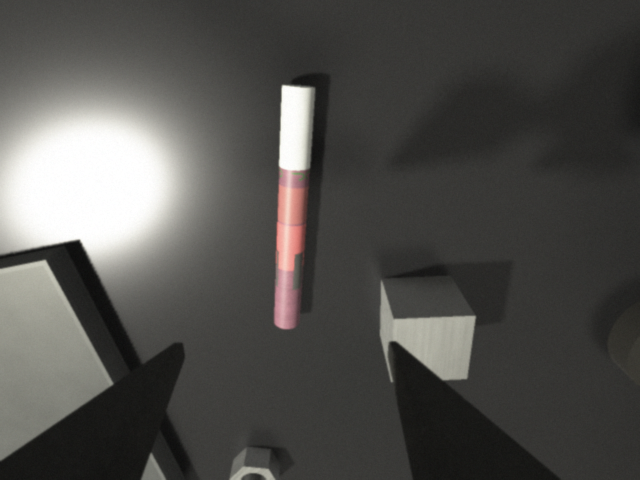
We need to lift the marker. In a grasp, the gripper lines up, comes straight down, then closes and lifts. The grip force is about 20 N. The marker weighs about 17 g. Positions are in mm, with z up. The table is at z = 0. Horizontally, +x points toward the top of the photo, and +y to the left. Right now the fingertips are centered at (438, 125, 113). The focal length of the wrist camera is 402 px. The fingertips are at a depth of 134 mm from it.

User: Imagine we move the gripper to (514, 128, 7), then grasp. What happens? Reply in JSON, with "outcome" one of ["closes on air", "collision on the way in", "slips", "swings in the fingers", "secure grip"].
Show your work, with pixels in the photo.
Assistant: Open fingertips: (218, 87) and (355, 87)
Their height above the table: 7 mm
Way in: clear.
The fingers overlap it by 10 mm from their tips.
Width at the pads: 15 mm
Once gripped, the pads press on it head-on.
Weight: about 17 g
Center of mass: (292, 218), 69 mm horizontally from the middle of where it's gripped
The pads can hold that.
Answer: {"outcome": "secure grip"}
